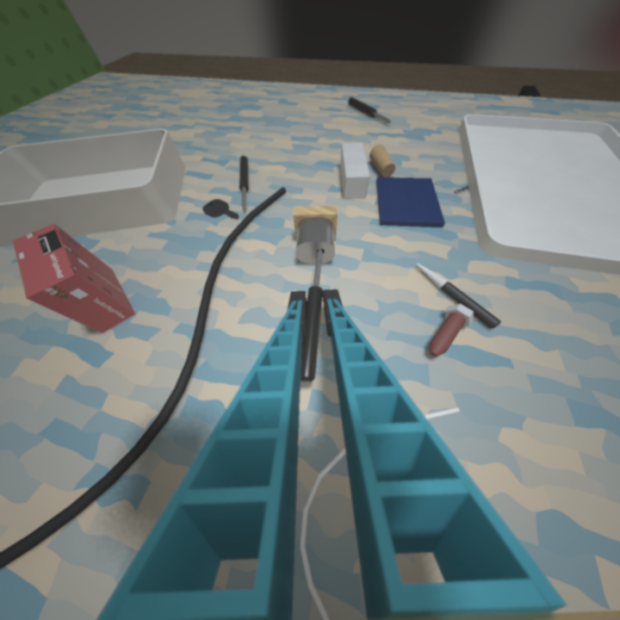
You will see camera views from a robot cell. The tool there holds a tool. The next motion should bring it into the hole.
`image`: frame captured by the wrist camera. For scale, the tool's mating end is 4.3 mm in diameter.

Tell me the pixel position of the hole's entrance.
[320, 251]
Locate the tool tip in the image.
[320, 247]
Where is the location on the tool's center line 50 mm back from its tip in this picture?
[313, 308]
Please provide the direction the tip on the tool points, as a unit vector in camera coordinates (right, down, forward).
[0.10, -0.88, 0.46]
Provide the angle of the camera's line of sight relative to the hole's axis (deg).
45°
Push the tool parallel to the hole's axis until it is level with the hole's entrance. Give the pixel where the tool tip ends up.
[320, 246]
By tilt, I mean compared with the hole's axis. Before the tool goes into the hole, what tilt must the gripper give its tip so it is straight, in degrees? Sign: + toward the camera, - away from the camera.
-2°
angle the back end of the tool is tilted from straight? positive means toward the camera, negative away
-2°
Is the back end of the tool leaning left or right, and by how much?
Left, 5°
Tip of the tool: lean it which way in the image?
Left
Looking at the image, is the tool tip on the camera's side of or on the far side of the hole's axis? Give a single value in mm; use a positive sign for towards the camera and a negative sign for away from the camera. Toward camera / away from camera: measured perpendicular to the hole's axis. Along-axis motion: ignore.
5
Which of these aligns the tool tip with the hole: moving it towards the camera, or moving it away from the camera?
Away
